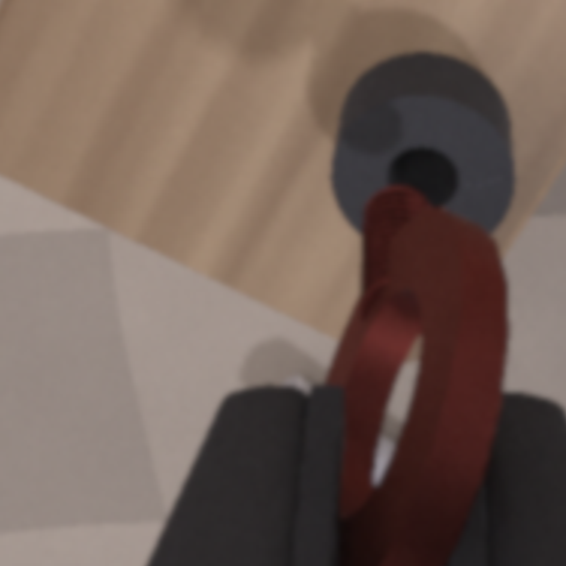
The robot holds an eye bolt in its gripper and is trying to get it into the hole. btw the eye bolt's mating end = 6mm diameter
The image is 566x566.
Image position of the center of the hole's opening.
[422, 179]
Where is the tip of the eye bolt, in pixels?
[397, 213]
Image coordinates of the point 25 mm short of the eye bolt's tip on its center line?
[397, 488]
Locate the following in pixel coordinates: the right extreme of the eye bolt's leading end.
[431, 215]
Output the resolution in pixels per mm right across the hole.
10.9
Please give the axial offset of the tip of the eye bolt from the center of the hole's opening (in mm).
6.5 mm
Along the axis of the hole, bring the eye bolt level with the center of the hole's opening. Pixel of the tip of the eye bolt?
[401, 166]
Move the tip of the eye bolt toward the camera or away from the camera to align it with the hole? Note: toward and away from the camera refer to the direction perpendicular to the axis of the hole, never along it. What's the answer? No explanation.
Away
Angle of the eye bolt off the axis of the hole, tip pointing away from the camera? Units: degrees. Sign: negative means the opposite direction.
-1
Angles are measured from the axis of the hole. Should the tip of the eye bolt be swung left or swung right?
It should be swung right.
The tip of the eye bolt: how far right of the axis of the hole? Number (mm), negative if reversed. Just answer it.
-2.0
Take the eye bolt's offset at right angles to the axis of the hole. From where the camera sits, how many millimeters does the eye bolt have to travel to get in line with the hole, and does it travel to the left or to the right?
2.0 mm, to the right
